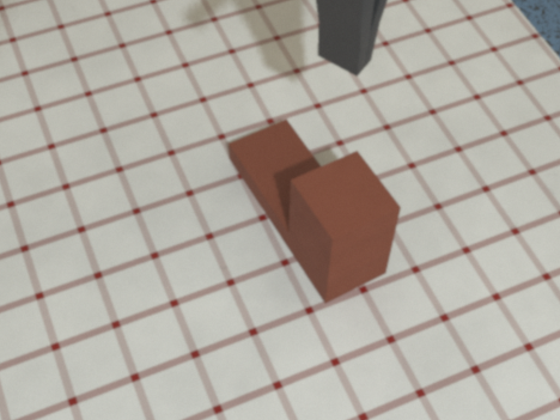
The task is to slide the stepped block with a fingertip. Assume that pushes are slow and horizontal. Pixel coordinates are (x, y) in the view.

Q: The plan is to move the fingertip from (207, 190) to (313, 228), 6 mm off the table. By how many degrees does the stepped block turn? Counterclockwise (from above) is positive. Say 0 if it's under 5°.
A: -22
